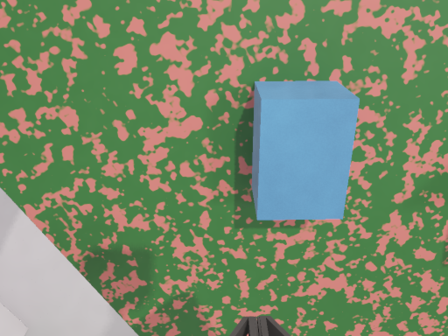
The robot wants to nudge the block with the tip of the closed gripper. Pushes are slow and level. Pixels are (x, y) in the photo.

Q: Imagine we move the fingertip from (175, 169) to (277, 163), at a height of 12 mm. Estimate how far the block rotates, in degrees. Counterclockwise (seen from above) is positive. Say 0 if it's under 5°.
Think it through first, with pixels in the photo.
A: In the photo, it goes mostly right.
The center of mass is at (297, 148). Projected to the push's height, it's at (295, 144).
The push's line passes below the center of mass.
Pushing right, below the center of mass, turns it counterclockwise.
Answer: 26
